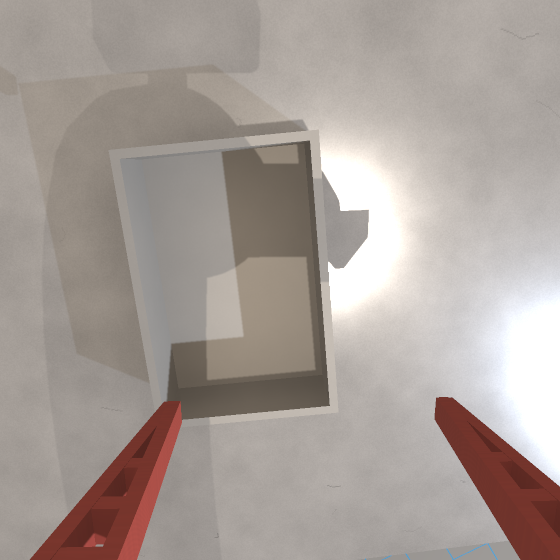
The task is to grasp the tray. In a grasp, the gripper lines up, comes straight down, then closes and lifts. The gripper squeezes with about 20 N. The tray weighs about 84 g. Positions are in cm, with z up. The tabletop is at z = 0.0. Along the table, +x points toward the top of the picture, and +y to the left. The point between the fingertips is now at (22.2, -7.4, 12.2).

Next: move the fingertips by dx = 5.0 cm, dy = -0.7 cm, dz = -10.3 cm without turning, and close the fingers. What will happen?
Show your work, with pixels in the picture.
Open fingertips: (230, 202) and (383, 201)
Their height above the table: 1.9 cm
Way in: clear.
The fingers overlap it by 1.8 cm from their tips.
Width at the pads: 0.4 cm
Once gripped, the pads press on it head-on.
Weight: about 84 g
Center of mass: (236, 278), 5.4 cm horizontally from the middle of where it's gripped
The pads can hold that.
Answer: It's held firmly, and lifts cleanly.

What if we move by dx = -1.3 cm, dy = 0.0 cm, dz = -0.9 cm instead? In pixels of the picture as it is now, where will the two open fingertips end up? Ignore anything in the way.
(189, 433) and (421, 429)

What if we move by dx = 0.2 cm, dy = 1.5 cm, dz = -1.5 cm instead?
(142, 381) and (373, 378)

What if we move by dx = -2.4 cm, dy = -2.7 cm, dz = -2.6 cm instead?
(275, 433) and (480, 429)

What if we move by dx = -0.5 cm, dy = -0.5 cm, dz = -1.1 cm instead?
(204, 407) and (437, 404)

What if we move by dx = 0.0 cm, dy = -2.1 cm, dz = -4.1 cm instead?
(260, 353) and (454, 351)

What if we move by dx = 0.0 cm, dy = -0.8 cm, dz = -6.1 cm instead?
(229, 334) and (404, 332)

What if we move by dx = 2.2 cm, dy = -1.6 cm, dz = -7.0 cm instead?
(248, 276) and (420, 275)
